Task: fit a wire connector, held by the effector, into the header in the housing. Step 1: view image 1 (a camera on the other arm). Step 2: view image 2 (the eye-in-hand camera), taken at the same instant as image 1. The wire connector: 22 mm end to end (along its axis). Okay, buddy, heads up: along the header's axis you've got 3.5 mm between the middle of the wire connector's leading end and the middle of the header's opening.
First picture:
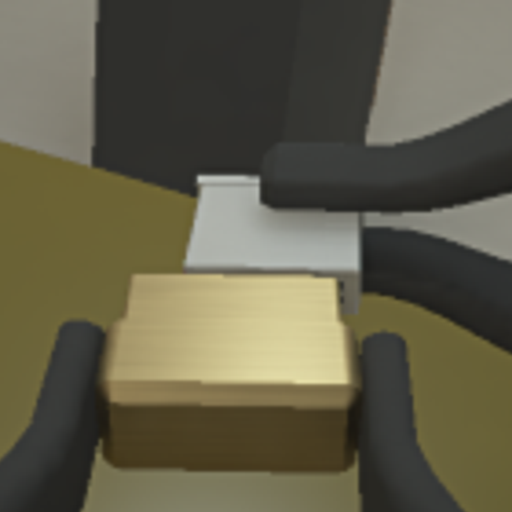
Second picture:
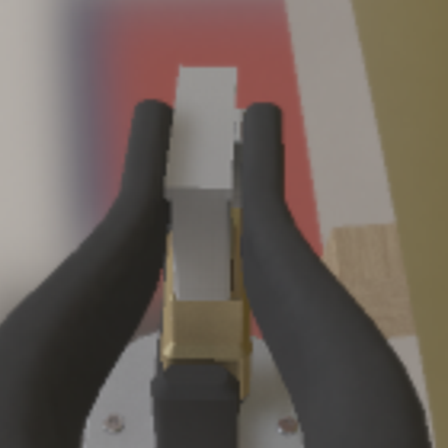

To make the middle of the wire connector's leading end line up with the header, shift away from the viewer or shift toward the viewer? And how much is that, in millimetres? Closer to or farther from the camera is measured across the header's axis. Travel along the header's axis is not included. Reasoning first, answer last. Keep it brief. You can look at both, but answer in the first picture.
The first picture: leading end at (271, 291), header at (234, 308)
The second picture: leading end at (206, 241), header at (208, 236)
Let g be the gap along the axis, d the offset away from the first picture's camera, and s the offset to the right in the first picture
s ≈ 4.8 mm
In the first picture it looks 2.4 mm out along the axis: 0.6 g - 0.8 d + 0.02 s = 2.4
In the second picture it looks -0.3 mm across the axis (right is positive): 1.0 d = -0.3
Solving: g = 3.4 mm, d = -0.3 mm
=> away, 0.3 mm

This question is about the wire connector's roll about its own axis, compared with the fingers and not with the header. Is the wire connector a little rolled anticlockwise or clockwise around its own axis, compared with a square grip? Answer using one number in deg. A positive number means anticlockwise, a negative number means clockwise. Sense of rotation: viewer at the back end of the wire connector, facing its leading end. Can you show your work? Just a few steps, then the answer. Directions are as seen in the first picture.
Across its leading end, its midline runs from (184, 288) to (359, 294)
Square in the fingers, that would run from (184, 288) to (359, 294)
So it's rolled about 0°
=> 0

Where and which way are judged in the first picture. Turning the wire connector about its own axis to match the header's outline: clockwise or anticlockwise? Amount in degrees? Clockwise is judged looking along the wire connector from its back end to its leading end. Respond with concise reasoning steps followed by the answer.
Across its leading end, its midline runs from (184, 288) to (359, 294)
Matched to the header, that would run from (184, 286) to (359, 296)
So it's rolled about 2° clockwise
=> anticlockwise, 2 degrees

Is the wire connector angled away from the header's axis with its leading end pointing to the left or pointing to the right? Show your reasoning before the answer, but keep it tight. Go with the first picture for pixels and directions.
Leading end at (271, 291)
10 mm back along its center line: (276, 247)
If it were straight, that would be at (271, 249)
The difference has a component of 4.7 px to the right
At about 7.22 px/mm, that's 4.7 / 7.22 = 0.7 mm
Its back end leans asin(0.7 / 10) = 4° that way, so its leading end points to the left
=> left

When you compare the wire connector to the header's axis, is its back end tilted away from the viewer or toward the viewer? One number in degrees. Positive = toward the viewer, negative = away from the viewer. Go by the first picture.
1

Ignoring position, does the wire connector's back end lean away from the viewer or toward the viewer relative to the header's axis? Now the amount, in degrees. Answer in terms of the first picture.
toward, 1 degree

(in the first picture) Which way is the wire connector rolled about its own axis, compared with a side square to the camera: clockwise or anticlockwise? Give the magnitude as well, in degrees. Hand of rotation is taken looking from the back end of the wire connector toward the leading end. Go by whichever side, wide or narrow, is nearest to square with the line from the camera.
clockwise, 5 degrees
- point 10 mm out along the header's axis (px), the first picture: (236, 263)
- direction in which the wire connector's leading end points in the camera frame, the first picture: [-0.08, 0.66, -0.75]
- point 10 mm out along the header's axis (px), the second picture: (208, 186)
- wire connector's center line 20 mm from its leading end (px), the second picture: (203, 137)
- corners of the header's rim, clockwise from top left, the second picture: (184, 186), (233, 187), (235, 292), (178, 291)
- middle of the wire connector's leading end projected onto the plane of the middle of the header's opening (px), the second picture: (206, 258)
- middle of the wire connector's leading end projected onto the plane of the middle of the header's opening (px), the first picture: (271, 307)
